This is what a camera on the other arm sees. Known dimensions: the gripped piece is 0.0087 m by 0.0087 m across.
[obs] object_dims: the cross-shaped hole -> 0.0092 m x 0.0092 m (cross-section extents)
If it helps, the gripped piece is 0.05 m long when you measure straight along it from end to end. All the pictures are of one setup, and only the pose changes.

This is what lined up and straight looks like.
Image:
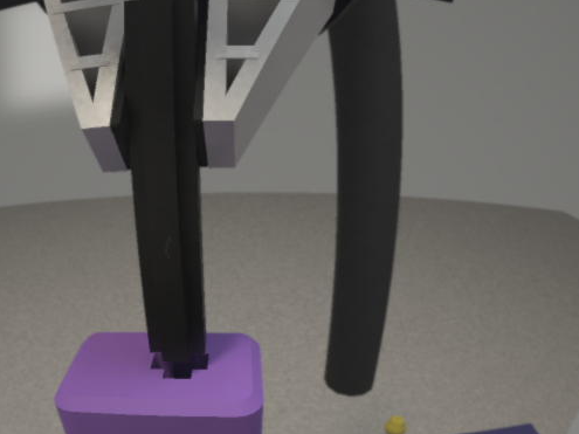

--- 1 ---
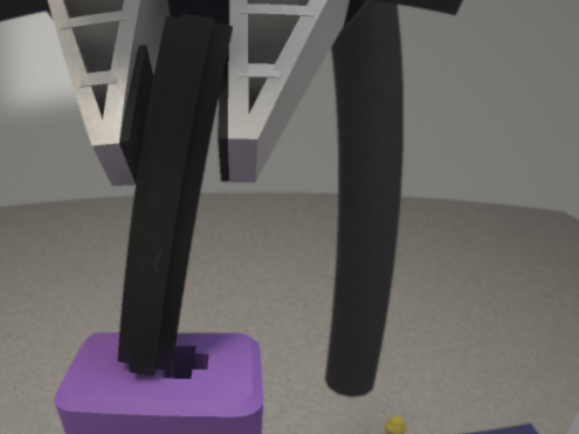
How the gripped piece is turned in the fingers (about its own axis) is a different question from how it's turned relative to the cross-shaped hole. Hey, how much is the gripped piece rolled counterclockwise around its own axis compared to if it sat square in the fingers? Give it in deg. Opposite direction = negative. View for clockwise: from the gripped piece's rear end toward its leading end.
2
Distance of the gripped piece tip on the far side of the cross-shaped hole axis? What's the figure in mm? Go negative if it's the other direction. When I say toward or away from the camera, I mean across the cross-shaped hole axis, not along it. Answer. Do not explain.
0
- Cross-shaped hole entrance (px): (180, 361)

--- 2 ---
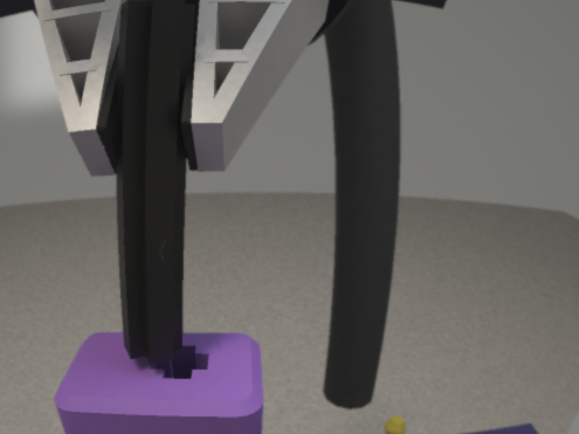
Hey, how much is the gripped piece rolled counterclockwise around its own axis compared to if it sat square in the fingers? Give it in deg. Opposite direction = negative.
28
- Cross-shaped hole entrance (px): (180, 361)
